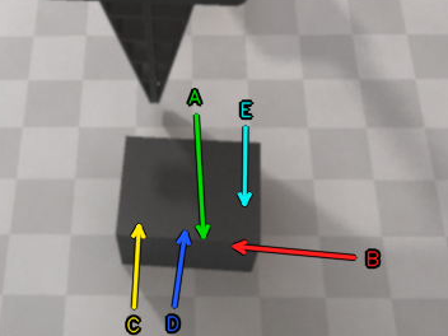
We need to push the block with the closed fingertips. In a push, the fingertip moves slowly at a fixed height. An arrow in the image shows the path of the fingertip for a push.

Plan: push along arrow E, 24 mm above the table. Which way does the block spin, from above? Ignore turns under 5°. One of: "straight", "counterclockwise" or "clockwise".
clockwise
